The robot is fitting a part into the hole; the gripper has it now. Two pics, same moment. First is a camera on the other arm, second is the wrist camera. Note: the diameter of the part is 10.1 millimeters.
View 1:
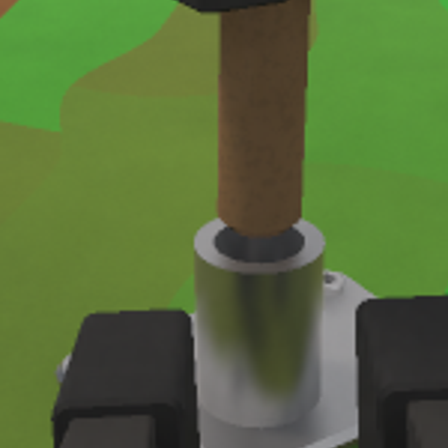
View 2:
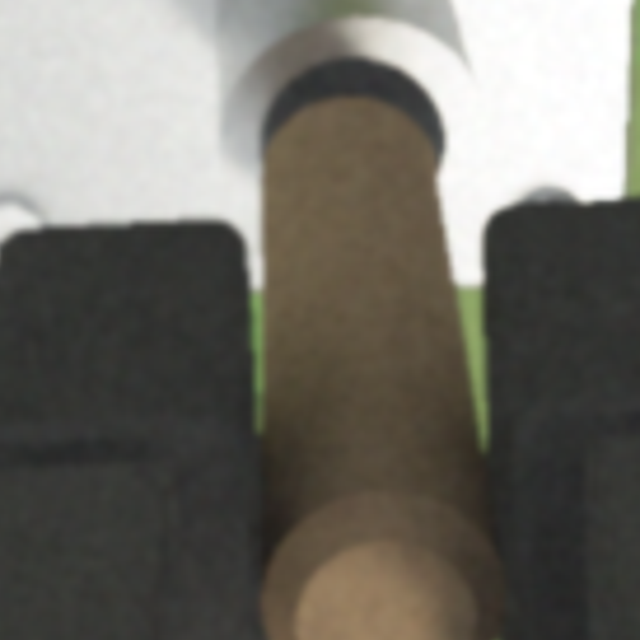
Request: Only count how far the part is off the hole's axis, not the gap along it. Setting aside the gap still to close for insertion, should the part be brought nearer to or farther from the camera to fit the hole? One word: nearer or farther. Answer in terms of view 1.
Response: nearer
